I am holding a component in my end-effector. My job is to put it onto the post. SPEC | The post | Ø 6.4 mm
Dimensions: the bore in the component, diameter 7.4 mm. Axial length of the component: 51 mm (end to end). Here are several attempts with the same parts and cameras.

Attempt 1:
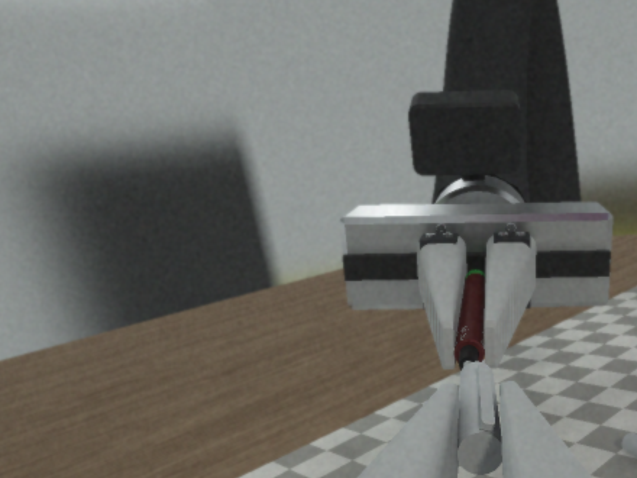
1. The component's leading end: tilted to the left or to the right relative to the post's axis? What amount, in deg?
Left, 2°

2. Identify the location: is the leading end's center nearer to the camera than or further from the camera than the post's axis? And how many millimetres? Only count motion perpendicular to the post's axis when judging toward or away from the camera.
Nearer, 0.9 mm

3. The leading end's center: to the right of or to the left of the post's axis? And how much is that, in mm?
Right, 2.8 mm

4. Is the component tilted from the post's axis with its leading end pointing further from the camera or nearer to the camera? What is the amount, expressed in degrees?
Further, 5°

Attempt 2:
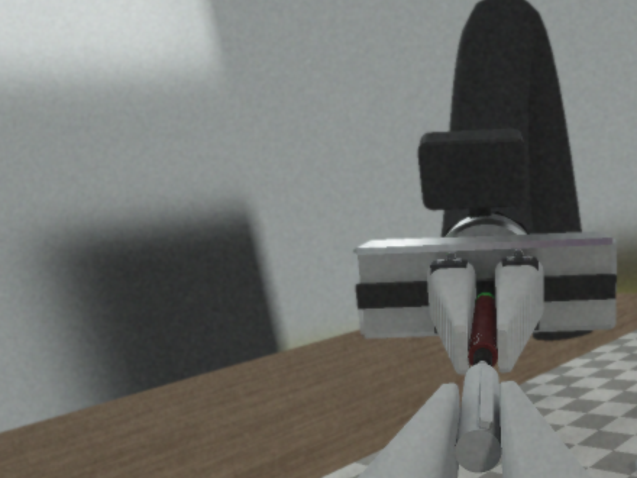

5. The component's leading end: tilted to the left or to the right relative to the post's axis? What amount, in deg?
0°

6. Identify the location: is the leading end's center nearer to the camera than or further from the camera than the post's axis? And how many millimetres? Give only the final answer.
0.0 mm

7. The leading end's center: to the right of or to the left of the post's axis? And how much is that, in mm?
0.0 mm

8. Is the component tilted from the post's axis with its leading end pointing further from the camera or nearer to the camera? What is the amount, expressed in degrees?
0°

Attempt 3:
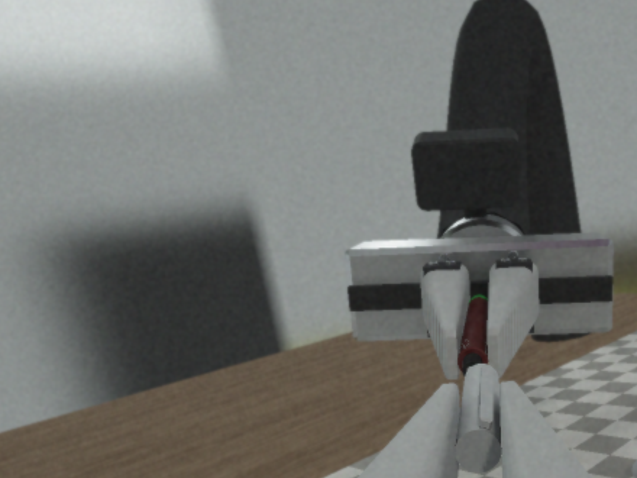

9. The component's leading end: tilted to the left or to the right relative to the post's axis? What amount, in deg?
0°

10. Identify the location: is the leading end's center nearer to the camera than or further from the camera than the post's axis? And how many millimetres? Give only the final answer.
Nearer, 0.5 mm

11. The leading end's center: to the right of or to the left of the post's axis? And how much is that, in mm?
Right, 3.2 mm

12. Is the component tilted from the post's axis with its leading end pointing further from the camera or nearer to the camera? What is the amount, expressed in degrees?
0°
